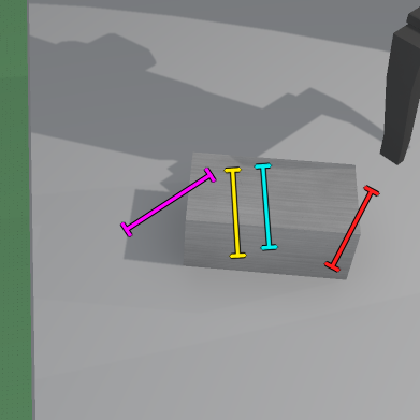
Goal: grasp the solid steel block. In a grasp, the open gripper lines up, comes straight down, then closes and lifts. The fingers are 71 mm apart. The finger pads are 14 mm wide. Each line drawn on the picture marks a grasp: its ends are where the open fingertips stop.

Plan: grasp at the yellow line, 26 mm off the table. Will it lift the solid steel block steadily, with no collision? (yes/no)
no
